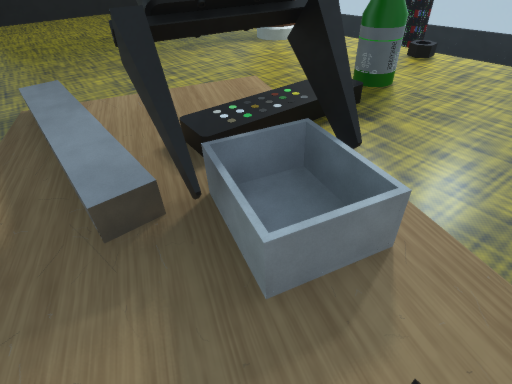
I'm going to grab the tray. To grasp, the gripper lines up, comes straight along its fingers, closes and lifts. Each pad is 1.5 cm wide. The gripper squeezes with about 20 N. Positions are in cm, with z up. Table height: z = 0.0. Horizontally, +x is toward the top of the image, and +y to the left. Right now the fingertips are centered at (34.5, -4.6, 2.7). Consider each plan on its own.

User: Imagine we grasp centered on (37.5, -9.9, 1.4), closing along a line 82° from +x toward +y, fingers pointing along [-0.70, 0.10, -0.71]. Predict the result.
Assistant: A finger hits the tray on the way in.

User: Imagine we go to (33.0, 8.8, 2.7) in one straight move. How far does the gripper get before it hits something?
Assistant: About 1.2 cm

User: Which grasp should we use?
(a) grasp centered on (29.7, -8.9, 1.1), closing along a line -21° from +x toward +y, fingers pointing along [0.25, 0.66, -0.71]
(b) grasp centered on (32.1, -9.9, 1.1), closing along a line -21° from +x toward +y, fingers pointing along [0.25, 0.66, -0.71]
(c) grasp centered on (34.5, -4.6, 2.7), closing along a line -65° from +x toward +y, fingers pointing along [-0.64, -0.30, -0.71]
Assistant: (c)

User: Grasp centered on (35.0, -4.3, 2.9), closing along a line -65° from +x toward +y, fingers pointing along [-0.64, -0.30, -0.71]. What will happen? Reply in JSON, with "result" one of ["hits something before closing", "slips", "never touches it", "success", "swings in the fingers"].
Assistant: {"result": "success"}

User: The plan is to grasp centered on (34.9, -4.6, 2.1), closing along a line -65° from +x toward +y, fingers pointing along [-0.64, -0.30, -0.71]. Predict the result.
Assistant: It's held firmly, and lifts cleanly.

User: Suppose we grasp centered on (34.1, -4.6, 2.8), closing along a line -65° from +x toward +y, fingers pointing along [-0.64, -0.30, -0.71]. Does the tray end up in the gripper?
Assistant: Yes.

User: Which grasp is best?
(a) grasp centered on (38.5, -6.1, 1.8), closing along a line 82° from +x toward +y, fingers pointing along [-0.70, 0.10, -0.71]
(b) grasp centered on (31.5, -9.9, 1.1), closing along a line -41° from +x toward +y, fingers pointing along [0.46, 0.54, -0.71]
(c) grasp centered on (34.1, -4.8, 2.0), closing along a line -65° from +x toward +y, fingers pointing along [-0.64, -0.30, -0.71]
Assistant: (c)

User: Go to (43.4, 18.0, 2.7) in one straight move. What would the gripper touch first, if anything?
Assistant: The tray
